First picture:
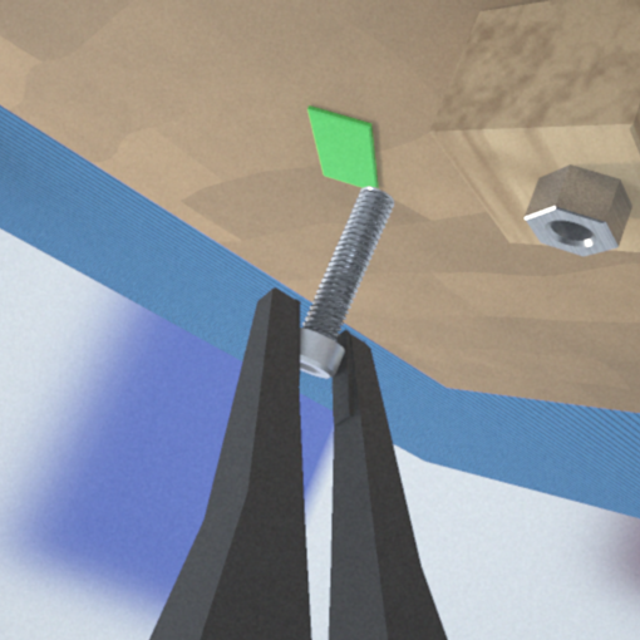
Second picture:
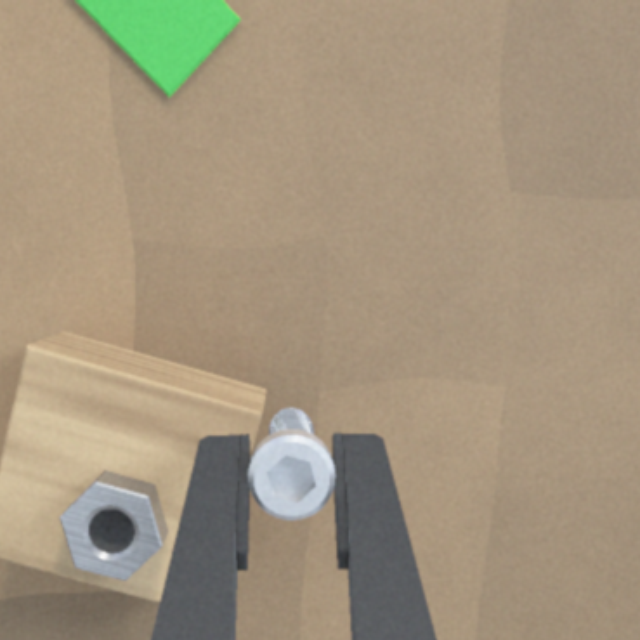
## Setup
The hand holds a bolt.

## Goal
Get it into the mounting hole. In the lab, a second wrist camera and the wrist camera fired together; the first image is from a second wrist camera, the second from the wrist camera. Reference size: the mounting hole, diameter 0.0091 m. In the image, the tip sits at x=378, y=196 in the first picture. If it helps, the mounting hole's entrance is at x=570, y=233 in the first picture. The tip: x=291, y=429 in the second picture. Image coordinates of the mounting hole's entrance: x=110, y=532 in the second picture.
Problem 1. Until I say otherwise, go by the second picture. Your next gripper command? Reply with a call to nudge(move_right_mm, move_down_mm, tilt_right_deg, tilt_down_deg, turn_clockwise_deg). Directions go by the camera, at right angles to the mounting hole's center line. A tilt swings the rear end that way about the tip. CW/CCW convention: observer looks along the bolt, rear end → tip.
nudge(-34.9, 21.9, 0, 0, 0)
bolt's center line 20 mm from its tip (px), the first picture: x=342, y=278
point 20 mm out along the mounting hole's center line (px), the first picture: x=540, y=316
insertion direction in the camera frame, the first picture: [0.38, -0.90, 0.22]
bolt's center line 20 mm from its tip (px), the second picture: x=291, y=451
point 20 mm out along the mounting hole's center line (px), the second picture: x=91, y=564
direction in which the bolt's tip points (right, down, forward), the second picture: [0.00, -0.21, 0.98]
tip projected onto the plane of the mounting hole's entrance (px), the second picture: x=291, y=420
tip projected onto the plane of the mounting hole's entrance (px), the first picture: x=393, y=159
